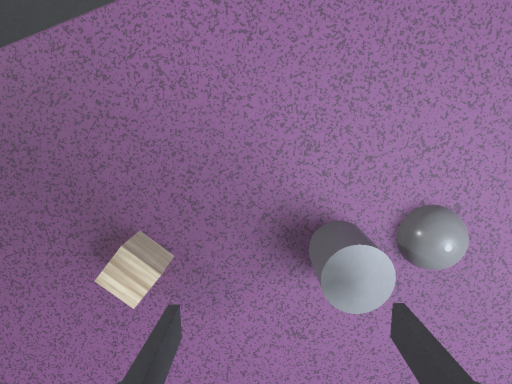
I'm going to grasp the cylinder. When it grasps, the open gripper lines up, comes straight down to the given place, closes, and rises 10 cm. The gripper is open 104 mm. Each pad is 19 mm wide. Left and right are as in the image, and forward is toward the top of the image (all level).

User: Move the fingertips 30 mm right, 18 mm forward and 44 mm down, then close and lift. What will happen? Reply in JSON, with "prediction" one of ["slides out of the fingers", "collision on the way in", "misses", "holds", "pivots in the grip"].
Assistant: {"prediction": "holds"}
